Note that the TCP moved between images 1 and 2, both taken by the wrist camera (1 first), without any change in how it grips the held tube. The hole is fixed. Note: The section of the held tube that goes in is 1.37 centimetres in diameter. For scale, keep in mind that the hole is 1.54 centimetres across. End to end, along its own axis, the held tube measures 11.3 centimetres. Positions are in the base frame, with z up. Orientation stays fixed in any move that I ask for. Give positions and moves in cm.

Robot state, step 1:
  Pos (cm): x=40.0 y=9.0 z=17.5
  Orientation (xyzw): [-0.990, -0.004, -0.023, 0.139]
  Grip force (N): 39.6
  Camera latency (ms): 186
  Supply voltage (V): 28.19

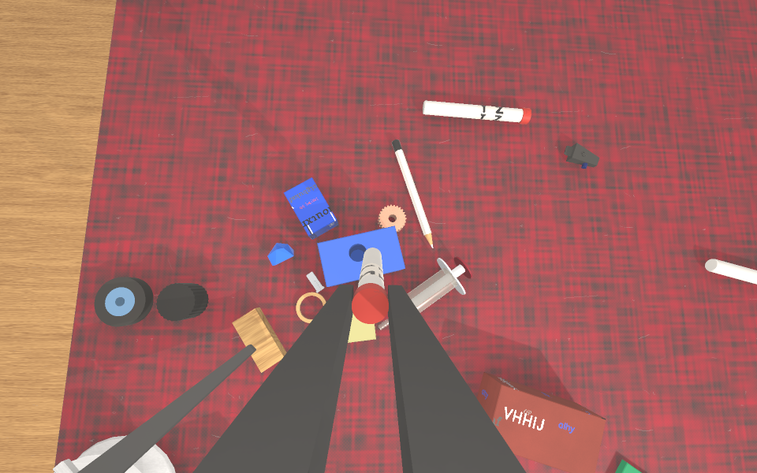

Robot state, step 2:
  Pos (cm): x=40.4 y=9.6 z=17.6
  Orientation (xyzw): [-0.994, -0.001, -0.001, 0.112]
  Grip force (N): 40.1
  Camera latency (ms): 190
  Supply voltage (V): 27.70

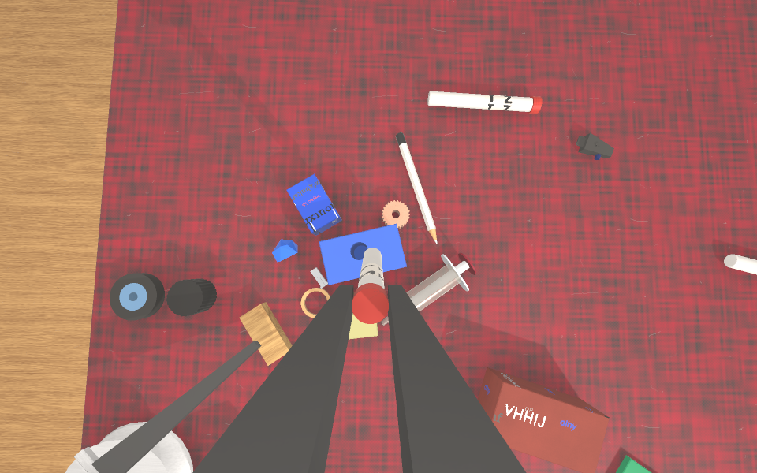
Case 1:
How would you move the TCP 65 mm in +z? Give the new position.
x=40.4 y=9.6 z=24.1

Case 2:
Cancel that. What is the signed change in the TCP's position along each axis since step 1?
x=0.4 y=0.6 z=0.1
